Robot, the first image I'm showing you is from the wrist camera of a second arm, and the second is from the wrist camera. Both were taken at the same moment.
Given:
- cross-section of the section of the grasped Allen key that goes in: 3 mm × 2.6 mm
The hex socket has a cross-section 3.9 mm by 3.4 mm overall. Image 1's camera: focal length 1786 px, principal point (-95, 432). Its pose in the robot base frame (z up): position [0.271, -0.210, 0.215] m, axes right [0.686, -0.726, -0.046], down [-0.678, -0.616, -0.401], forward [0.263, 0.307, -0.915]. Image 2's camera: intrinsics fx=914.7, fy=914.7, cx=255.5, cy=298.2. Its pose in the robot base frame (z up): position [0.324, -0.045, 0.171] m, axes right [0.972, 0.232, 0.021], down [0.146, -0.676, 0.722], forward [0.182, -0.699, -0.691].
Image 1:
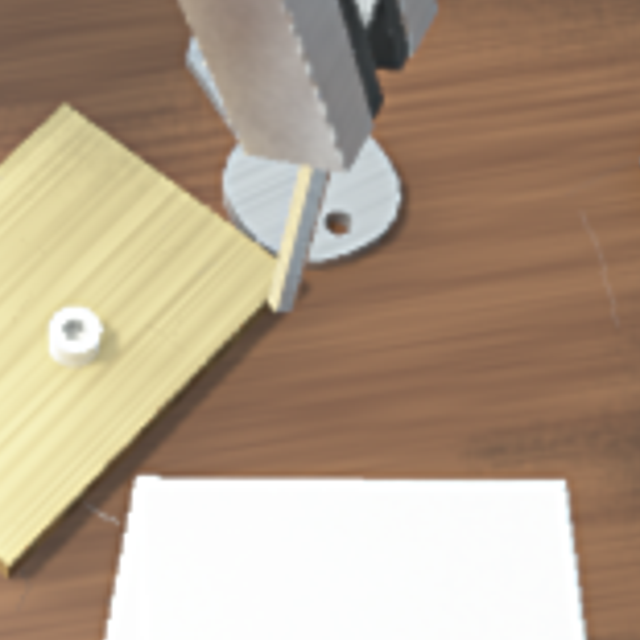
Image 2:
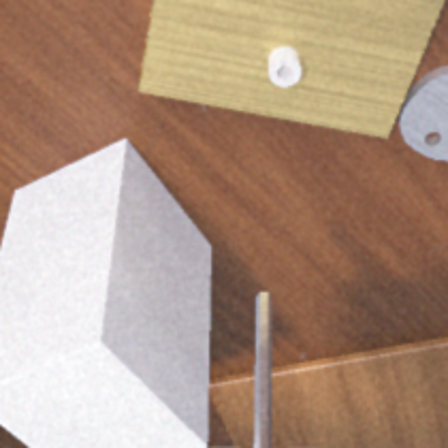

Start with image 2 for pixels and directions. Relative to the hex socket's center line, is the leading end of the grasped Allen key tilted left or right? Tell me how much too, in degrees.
Right, 1.7 degrees
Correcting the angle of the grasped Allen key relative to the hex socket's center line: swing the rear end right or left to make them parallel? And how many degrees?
Right, 1.7 degrees
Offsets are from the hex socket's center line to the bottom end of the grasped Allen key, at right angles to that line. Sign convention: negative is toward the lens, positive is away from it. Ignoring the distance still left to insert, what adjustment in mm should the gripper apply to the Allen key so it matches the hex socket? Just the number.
-25.5
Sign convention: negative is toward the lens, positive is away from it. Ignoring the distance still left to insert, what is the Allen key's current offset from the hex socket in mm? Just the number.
25.5
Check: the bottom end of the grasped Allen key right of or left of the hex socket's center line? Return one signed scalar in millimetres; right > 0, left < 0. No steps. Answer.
-6.8
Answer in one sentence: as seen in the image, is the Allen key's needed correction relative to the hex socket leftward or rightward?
Its needed correction is rightward.
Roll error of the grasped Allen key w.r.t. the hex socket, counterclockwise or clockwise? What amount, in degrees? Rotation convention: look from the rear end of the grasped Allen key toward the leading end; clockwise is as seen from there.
Hard to tell from this view: probably between 16.0 degrees clockwise and 24.0 degrees counterclockwise. A closer look or another angle would help.
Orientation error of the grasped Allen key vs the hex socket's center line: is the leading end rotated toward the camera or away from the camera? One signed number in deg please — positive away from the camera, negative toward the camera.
1.3
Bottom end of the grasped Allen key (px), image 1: (282, 301)
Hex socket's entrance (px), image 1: (75, 329)
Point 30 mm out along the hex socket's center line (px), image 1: (85, 212)
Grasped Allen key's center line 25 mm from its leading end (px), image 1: (312, 180)
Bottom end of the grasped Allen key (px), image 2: (264, 296)
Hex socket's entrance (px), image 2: (285, 72)
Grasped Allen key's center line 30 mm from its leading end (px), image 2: (263, 416)
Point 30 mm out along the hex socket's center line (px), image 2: (291, 161)
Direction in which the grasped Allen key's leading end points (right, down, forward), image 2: [0.01, -0.71, 0.71]
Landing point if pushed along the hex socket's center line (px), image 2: (259, 170)
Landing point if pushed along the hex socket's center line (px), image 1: (235, 448)
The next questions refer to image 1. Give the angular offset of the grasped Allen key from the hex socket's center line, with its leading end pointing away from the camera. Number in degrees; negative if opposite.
1.3
